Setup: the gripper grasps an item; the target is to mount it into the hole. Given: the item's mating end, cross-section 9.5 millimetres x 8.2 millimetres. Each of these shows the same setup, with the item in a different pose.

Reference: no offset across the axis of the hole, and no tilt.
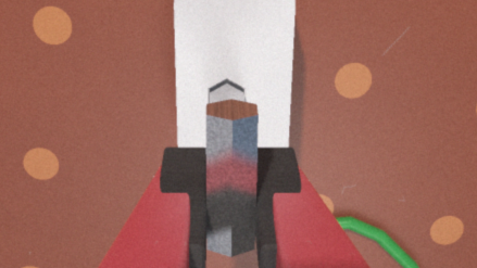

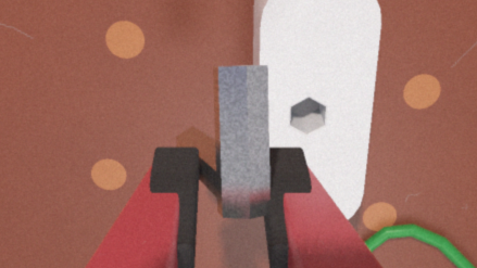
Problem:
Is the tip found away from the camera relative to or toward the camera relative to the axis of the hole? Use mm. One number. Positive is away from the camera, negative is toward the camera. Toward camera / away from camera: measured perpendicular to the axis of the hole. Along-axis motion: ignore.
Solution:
3

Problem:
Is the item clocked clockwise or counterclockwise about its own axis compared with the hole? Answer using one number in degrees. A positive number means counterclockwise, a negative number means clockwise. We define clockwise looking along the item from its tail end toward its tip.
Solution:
-0.4
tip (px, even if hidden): (192, 145)
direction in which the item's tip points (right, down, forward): [-0.19, -0.17, 0.97]

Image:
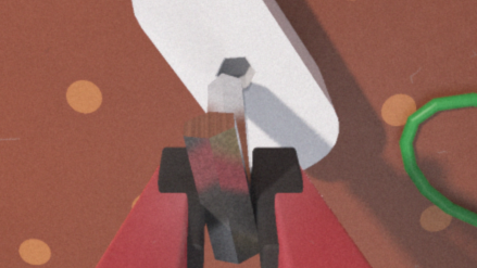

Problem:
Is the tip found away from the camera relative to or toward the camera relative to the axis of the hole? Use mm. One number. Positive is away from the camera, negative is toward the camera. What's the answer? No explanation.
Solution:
0

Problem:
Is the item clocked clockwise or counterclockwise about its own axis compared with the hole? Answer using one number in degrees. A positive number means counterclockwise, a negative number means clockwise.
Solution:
-23.0
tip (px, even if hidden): (226, 90)
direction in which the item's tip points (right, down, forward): [-0.02, -0.52, 0.85]

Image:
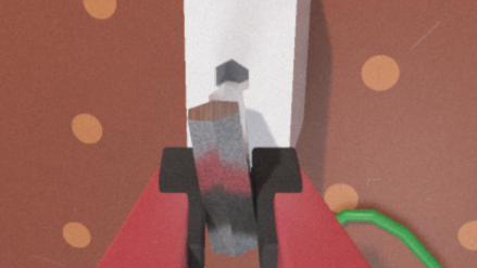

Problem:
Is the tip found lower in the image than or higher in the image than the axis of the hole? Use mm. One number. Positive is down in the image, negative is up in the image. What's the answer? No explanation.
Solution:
2

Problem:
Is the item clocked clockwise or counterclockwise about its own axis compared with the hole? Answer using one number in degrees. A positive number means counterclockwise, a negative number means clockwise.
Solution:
8.7
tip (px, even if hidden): (227, 101)
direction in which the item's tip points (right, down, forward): [-0.01, -0.46, 0.89]

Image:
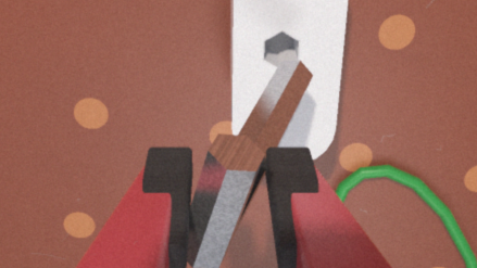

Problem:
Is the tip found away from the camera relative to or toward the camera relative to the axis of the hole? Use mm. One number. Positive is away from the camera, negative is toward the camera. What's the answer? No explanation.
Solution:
1

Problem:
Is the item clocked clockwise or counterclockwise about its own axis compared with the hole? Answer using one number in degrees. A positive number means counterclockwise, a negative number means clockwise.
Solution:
-16.0
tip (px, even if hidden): (294, 75)
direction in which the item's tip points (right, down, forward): [0.33, -0.60, 0.73]

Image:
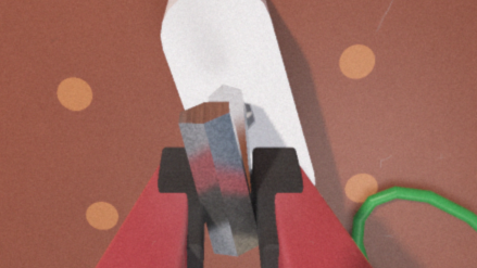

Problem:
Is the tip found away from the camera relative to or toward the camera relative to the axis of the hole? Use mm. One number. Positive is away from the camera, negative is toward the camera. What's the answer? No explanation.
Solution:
-9

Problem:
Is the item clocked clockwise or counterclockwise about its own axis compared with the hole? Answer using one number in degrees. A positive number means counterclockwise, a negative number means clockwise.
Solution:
-4.6
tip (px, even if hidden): (227, 101)
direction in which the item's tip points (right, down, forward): [-0.01, -0.46, 0.89]
